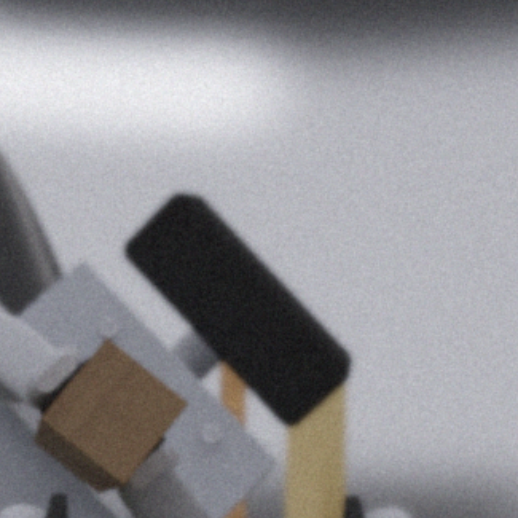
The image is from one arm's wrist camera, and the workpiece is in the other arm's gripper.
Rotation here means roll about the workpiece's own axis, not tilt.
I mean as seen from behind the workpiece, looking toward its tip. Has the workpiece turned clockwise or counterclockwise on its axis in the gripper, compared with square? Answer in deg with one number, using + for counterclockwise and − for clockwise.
-8
